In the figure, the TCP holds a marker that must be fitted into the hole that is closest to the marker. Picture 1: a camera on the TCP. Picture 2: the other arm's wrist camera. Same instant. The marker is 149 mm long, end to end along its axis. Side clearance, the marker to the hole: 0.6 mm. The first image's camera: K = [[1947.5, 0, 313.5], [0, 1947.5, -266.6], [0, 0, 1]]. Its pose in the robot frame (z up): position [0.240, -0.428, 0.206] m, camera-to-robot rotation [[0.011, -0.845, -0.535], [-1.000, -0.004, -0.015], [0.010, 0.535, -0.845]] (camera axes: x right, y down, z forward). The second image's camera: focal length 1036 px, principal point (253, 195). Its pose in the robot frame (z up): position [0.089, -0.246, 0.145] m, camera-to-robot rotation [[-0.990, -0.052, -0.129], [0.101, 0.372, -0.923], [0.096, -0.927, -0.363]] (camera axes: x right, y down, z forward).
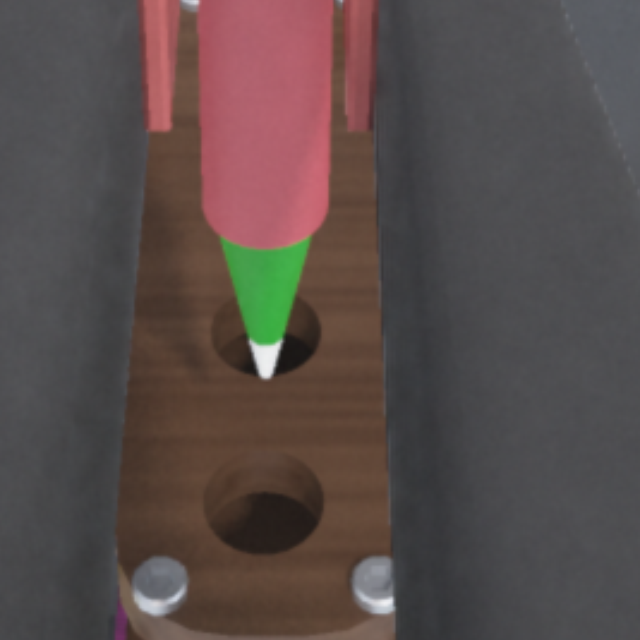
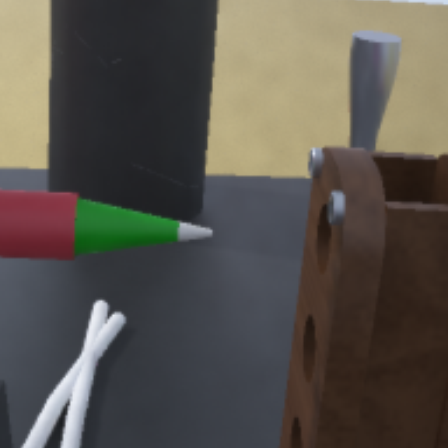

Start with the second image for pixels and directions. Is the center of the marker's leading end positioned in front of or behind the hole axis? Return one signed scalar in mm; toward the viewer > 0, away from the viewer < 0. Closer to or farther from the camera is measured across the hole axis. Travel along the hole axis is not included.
0

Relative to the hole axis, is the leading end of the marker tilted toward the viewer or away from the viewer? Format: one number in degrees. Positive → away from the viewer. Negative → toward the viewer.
0

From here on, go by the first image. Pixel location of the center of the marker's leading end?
(265, 373)

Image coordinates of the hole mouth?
(263, 501)

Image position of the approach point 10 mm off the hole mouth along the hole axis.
(263, 443)

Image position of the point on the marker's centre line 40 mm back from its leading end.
(265, 94)

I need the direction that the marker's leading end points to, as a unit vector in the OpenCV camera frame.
[-0.01, 0.85, 0.53]

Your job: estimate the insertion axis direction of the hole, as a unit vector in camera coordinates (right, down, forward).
[-0.01, 0.84, 0.53]

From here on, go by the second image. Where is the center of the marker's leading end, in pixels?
(211, 233)

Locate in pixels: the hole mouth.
(323, 239)

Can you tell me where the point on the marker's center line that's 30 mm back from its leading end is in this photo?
(52, 225)

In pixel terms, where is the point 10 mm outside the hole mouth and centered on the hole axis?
(272, 236)

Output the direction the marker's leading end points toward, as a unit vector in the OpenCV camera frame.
[0.99, 0.05, 0.13]

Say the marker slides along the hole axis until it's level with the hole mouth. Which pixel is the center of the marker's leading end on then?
(323, 238)

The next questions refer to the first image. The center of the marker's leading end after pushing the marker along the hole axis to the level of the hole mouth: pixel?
(266, 501)
